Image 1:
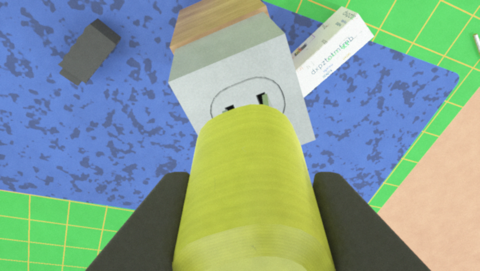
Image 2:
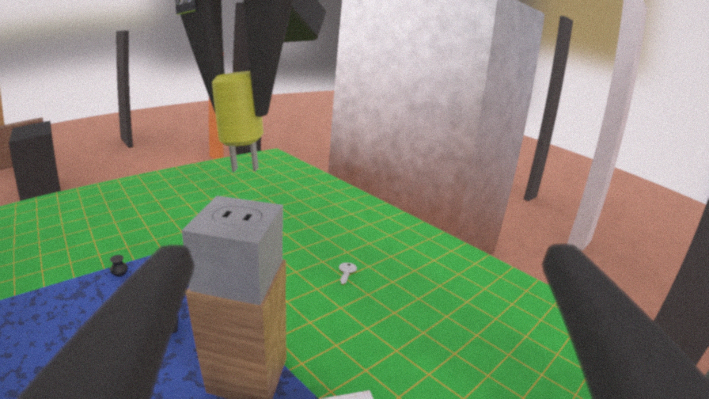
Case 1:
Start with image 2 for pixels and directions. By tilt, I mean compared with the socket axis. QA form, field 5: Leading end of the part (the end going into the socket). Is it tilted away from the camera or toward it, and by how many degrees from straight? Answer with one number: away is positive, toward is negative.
-3°

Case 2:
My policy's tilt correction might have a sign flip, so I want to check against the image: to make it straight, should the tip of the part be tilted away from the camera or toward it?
The tip should be tilted away from the camera.

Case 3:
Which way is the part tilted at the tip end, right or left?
Right

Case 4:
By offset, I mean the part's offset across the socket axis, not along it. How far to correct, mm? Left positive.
5.4 mm

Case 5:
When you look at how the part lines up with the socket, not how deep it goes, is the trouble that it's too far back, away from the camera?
Yes
